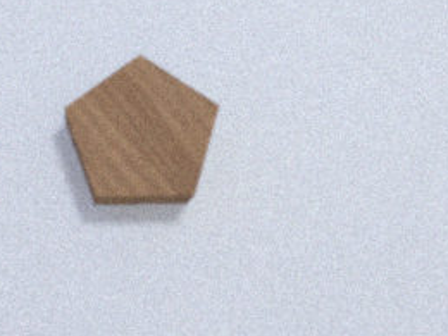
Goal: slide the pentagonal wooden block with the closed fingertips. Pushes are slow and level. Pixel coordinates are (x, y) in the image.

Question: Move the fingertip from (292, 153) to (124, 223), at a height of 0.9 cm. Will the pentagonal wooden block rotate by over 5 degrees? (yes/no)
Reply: yes
